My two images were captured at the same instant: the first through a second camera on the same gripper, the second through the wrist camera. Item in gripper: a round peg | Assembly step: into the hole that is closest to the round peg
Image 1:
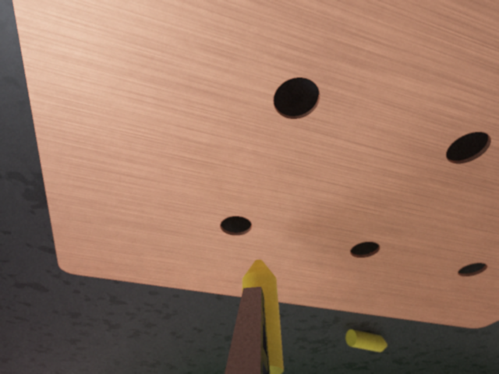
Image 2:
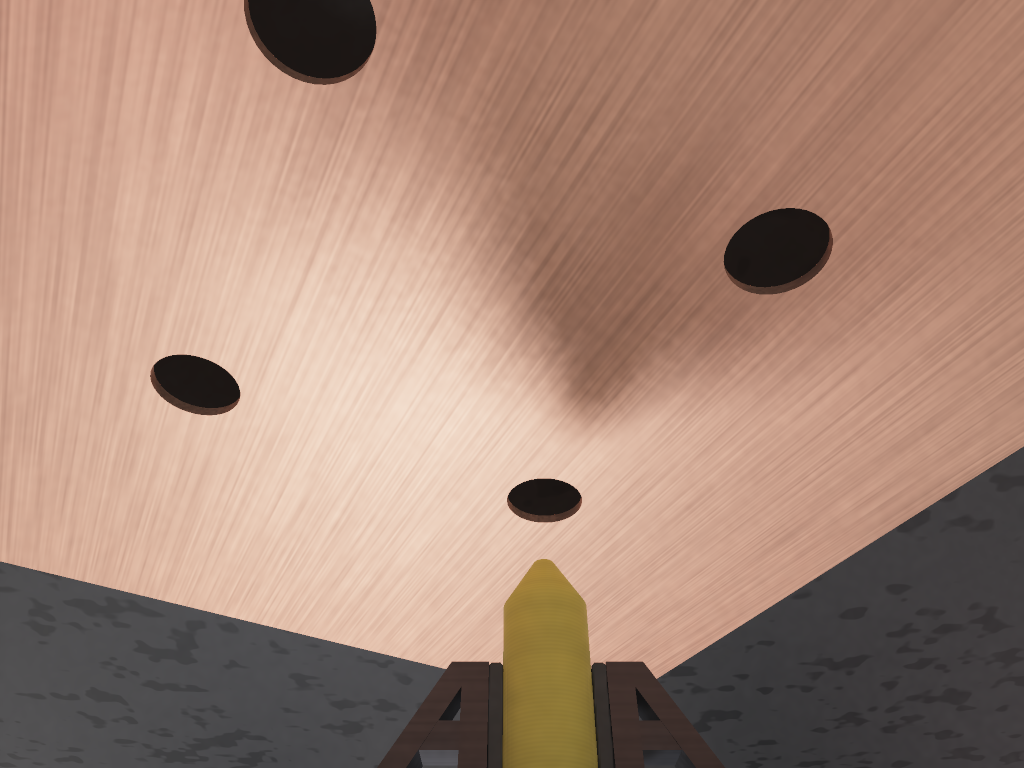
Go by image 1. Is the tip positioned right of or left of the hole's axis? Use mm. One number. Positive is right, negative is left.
8

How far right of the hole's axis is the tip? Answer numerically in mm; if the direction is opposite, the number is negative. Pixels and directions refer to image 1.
8

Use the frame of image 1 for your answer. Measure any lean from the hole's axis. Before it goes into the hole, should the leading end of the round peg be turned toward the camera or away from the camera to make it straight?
away

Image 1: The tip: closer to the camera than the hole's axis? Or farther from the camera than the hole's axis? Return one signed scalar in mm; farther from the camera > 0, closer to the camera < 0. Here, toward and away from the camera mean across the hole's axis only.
-2

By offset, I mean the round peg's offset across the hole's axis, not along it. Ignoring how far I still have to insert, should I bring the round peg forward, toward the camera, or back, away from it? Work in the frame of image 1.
I should bring it back.
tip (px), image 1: (258, 261)
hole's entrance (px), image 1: (236, 226)
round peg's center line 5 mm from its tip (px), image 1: (259, 274)
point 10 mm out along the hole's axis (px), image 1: (235, 247)
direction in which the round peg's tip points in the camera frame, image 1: [0.00, -0.72, 0.69]
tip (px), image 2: (543, 564)
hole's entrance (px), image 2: (544, 501)
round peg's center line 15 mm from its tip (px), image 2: (546, 662)
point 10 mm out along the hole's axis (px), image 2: (544, 551)
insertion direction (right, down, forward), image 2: [0.03, -0.71, 0.70]
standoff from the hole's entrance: 17 mm
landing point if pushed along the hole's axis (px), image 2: (543, 470)
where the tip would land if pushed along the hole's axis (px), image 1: (256, 223)

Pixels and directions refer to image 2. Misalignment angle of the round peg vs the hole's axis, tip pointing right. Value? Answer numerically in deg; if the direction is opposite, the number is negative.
-1

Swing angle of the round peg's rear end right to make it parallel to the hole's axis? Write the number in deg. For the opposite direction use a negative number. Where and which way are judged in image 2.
-1
